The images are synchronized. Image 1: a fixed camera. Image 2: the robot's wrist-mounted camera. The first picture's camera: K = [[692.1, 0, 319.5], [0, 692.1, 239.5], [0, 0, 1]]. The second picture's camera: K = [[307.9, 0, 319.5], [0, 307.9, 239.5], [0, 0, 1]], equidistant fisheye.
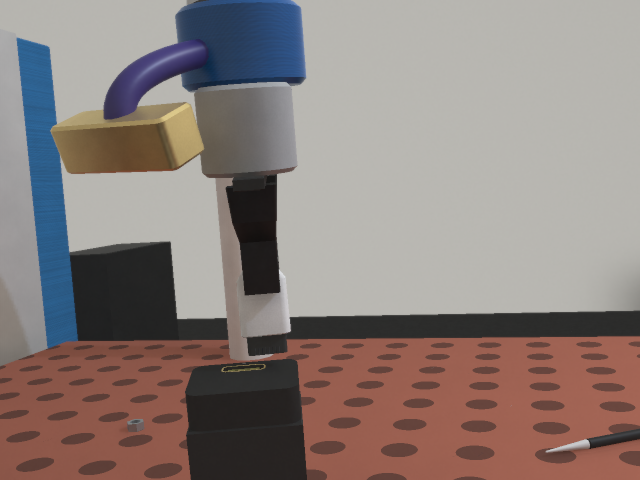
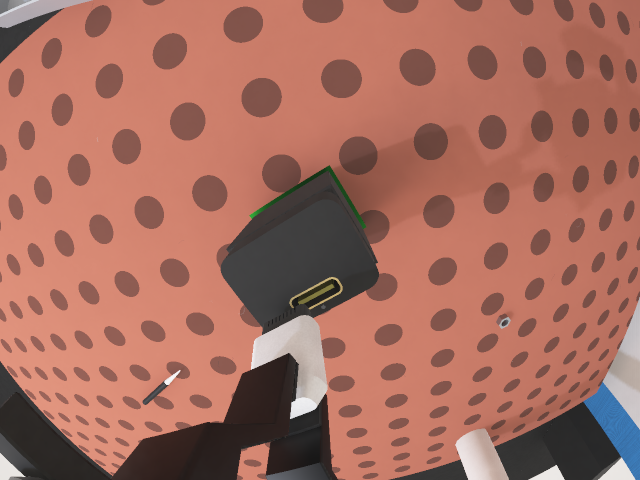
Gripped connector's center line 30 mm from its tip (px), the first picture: (262, 300)
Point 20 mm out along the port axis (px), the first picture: (240, 334)
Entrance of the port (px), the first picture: (243, 368)
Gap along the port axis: 7.7 mm
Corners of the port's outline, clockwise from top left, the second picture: (289, 301), (334, 277), (342, 289), (298, 313)
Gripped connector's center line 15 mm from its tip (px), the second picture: (286, 342)

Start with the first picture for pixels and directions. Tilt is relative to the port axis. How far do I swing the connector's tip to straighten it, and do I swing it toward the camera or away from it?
8°, away from the camera

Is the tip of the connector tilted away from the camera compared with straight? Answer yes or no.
no

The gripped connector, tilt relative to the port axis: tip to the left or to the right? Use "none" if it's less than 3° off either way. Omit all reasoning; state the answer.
none

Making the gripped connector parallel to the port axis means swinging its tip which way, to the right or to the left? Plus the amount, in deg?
Left, 1°

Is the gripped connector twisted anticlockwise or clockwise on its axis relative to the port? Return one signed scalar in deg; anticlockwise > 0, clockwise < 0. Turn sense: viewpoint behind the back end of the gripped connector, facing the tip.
0

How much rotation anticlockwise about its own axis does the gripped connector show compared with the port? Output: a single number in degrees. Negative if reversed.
0
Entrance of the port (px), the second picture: (315, 295)

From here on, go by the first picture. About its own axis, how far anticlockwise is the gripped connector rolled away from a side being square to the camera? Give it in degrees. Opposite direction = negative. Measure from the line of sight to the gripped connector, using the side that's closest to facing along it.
-3
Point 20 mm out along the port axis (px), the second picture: (314, 320)
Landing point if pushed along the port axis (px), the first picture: (269, 366)
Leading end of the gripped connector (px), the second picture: (286, 318)
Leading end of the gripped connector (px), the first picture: (268, 353)
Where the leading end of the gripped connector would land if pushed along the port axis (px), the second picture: (287, 309)
